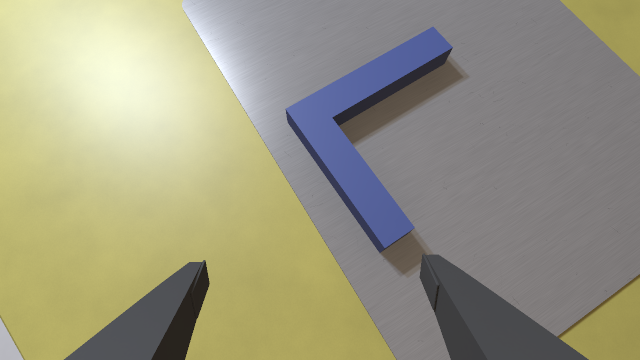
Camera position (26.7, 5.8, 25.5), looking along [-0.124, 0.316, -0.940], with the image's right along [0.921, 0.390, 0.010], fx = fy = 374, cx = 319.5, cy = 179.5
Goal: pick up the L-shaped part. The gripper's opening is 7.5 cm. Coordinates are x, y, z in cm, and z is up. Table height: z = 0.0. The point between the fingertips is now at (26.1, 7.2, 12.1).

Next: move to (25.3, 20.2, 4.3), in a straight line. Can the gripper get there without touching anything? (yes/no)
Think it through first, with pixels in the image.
Path of the gripper's tip: (314, 268) to (381, 92)
Height above the table: 12.1 cm to 4.3 cm
Nothing is in the way.
Answer: yes

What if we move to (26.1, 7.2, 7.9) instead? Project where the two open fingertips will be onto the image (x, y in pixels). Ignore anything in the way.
(232, 281) and (397, 276)

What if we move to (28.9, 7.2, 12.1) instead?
(280, 305) and (498, 297)
